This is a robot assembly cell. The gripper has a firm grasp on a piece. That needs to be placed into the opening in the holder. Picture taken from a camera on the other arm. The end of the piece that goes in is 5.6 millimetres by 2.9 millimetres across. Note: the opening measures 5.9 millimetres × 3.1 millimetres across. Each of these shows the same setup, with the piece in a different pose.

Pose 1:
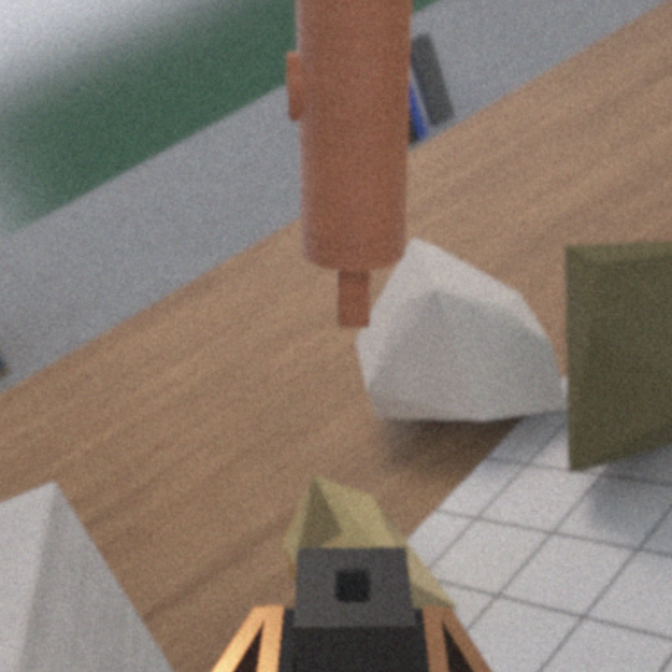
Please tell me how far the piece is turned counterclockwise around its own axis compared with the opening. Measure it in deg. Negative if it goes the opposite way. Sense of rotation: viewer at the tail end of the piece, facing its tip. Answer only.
0

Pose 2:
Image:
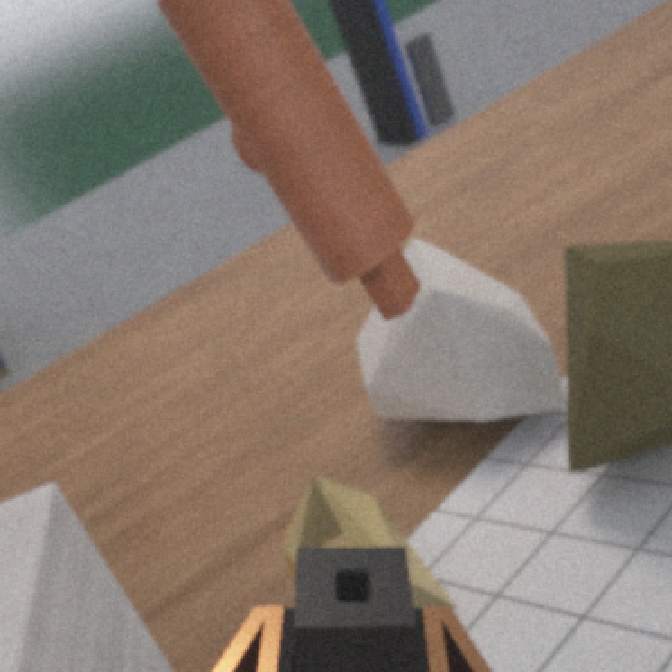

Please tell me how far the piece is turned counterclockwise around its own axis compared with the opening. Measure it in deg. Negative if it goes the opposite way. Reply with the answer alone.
-22

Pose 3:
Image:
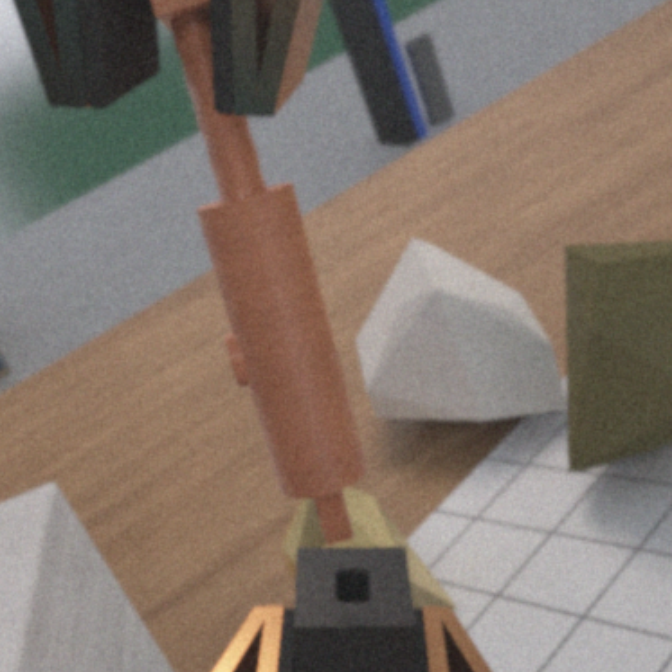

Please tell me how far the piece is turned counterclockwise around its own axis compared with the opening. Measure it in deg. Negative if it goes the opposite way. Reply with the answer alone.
4

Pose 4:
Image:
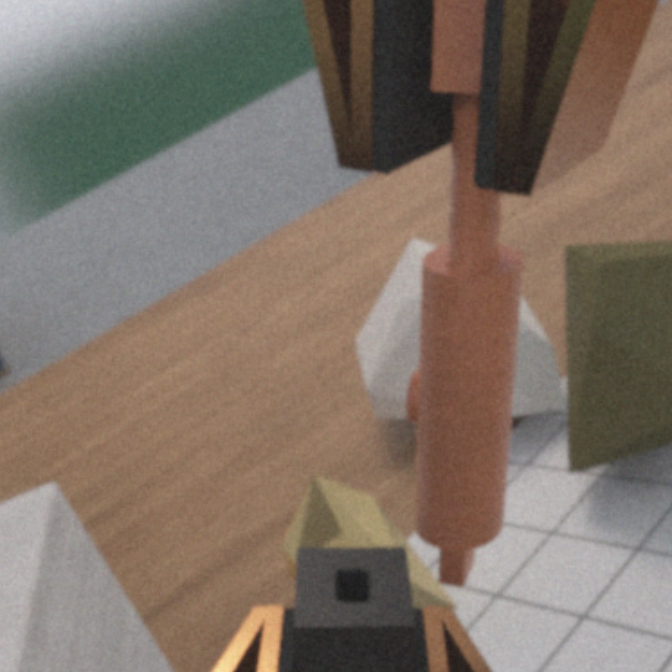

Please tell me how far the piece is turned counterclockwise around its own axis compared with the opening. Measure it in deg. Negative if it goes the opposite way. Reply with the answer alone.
-19

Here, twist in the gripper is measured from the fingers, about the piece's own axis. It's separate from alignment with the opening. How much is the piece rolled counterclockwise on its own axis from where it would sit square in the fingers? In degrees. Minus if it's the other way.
12

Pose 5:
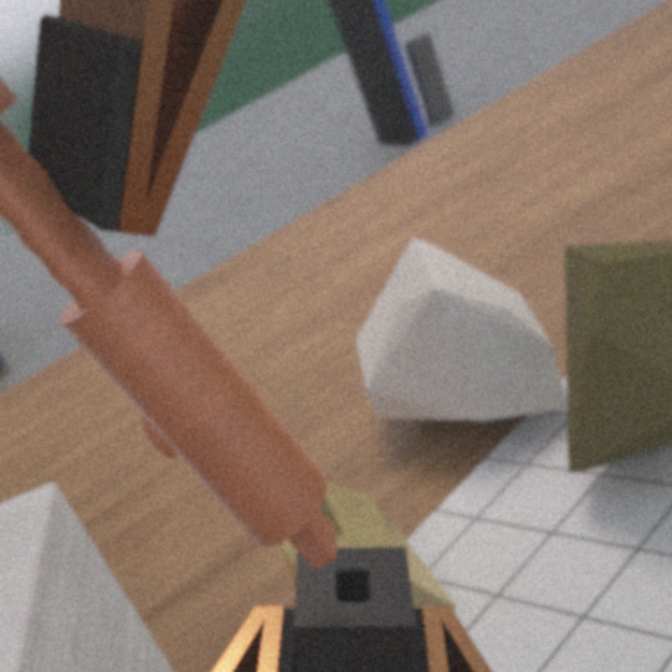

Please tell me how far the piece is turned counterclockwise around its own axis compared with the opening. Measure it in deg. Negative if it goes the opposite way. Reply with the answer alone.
0

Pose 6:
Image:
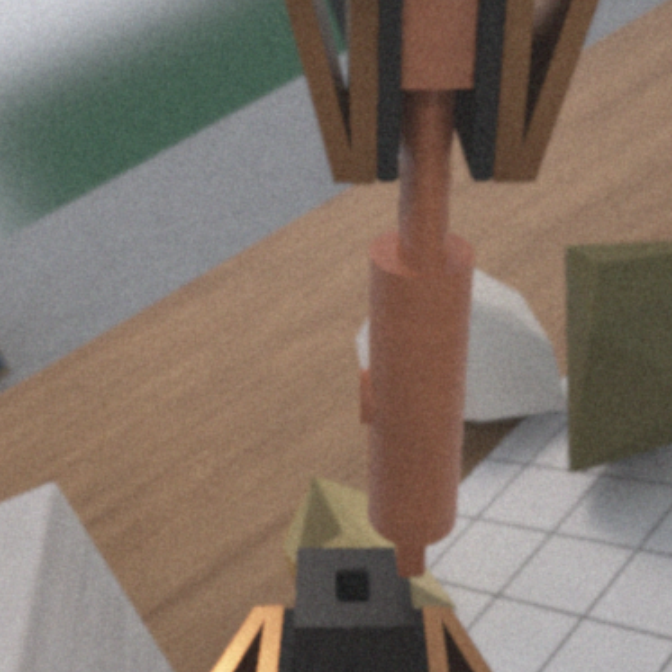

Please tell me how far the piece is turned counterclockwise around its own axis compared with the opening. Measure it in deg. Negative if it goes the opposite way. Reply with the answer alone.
0

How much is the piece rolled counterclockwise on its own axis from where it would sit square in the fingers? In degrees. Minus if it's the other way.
0
